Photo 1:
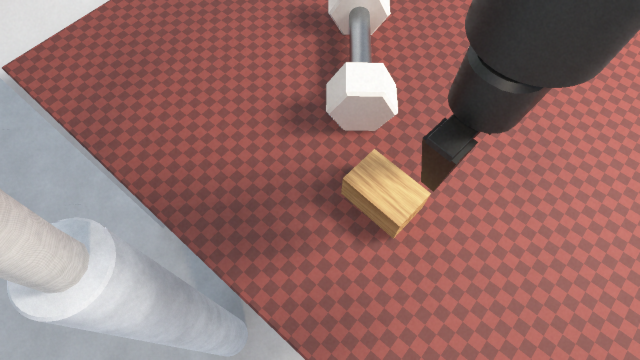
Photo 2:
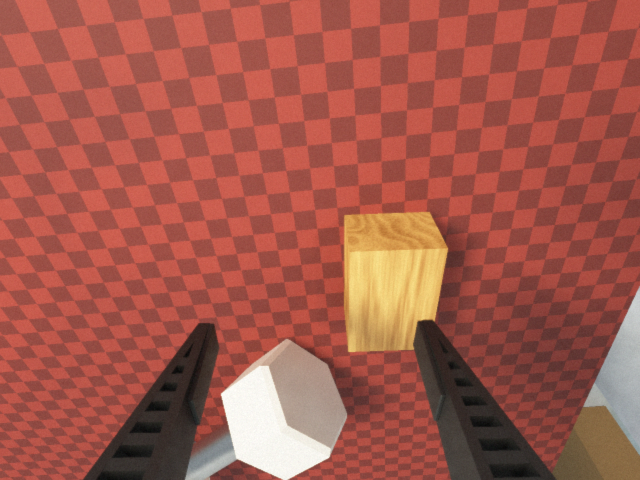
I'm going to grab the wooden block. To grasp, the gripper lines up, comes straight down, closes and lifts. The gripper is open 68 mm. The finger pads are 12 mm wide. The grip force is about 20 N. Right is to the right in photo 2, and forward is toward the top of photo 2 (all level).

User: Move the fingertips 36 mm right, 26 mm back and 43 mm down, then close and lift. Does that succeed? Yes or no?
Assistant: No
